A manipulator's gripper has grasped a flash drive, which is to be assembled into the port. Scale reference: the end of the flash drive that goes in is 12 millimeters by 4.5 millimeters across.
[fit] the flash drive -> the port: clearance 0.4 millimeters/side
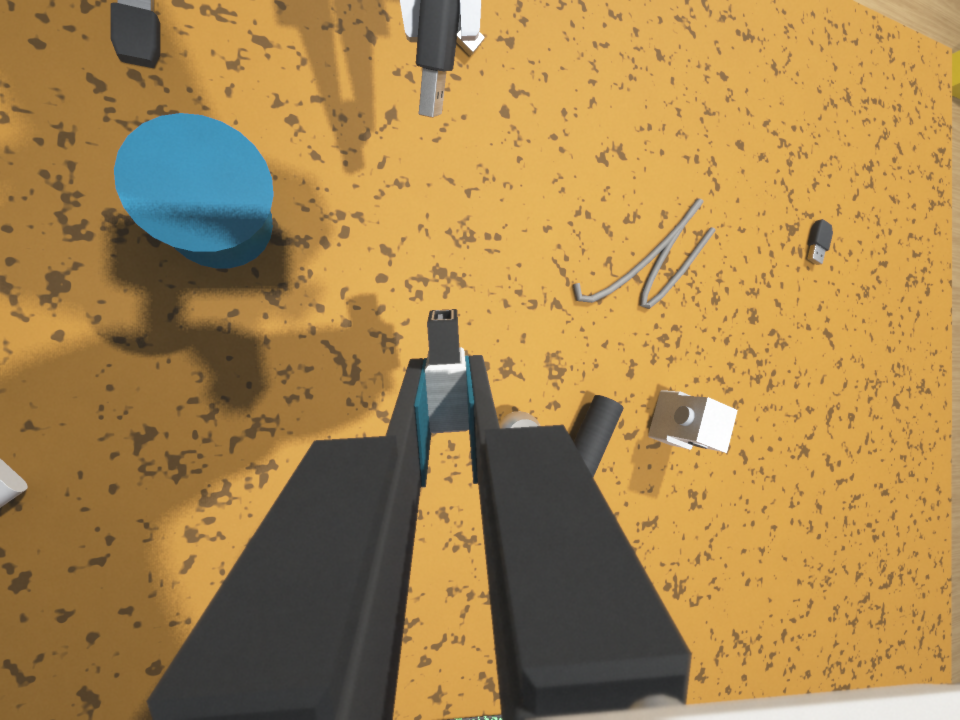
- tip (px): [430, 114]
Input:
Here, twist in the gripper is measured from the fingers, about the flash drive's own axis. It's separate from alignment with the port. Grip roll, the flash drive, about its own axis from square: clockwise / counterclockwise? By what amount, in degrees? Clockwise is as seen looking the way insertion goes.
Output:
13 degrees clockwise
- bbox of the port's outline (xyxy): [433, 310, 451, 320]
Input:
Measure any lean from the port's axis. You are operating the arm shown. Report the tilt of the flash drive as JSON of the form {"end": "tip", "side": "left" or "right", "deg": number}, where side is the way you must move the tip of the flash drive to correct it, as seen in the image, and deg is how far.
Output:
{"end": "tip", "side": "right", "deg": 10}
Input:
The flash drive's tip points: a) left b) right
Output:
a
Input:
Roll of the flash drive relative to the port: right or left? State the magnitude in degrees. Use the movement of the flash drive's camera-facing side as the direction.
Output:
11 degrees left
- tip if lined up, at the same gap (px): [428, 99]
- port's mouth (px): [442, 314]
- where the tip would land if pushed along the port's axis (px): [442, 302]
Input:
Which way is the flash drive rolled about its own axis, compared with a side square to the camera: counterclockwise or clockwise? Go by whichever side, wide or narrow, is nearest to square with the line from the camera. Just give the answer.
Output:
clockwise
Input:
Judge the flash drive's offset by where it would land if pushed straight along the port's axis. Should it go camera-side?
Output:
Yes.
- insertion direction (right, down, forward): [0.04, 0.95, 0.31]
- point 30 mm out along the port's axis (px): [435, 210]
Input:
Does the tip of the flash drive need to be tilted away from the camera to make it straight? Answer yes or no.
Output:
no
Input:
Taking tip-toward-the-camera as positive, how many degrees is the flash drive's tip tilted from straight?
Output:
-17 degrees
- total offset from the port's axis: 19.8 mm
